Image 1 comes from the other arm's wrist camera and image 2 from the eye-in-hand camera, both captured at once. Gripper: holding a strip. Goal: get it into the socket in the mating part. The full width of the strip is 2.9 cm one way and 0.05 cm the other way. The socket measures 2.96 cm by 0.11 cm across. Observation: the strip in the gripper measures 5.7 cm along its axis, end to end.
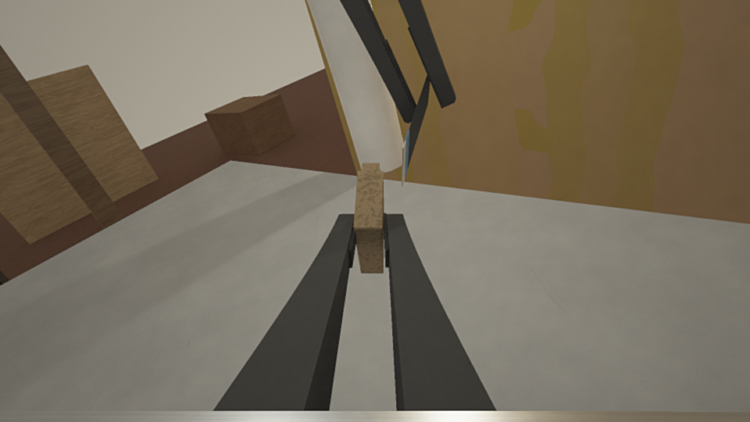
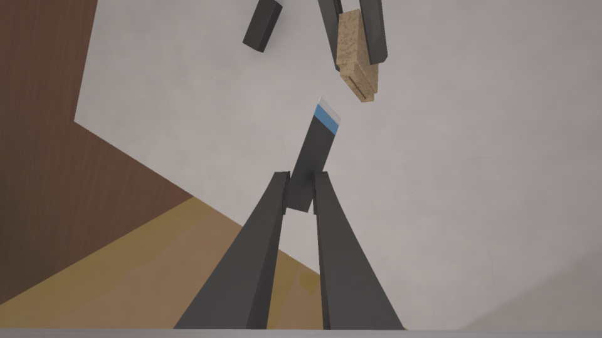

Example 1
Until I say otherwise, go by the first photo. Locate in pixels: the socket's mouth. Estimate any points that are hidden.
[372, 189]
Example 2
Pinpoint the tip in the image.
[402, 168]
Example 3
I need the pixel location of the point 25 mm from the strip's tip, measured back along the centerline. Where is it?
[415, 127]
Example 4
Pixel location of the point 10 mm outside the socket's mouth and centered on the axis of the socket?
[373, 172]
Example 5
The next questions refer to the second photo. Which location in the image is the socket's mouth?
[358, 89]
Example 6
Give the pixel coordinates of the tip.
[331, 108]
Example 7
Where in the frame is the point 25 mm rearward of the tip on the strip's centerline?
[315, 152]
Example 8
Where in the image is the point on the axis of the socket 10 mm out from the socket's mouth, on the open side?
[357, 107]
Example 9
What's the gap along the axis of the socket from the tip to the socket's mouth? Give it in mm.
9.9 mm
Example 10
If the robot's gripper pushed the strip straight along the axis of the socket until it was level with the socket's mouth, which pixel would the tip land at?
[332, 90]
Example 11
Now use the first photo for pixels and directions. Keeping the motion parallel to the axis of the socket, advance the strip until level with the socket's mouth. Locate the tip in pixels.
[402, 185]
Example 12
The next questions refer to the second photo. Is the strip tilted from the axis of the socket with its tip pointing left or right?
Right
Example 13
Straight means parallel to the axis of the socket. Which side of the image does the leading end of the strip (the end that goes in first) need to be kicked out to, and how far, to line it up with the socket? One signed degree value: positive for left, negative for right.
16°
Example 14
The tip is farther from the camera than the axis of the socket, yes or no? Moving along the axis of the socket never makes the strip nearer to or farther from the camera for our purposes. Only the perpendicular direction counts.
Yes
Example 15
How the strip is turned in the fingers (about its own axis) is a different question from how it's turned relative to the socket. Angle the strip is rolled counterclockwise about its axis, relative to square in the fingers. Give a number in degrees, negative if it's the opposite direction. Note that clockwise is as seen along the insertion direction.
+28
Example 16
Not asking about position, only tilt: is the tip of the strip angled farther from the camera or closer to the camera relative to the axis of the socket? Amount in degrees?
1 deg closer
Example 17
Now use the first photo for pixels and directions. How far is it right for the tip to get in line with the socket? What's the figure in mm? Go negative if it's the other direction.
-13.2
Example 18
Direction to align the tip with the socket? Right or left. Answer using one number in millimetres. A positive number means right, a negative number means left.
-13.2
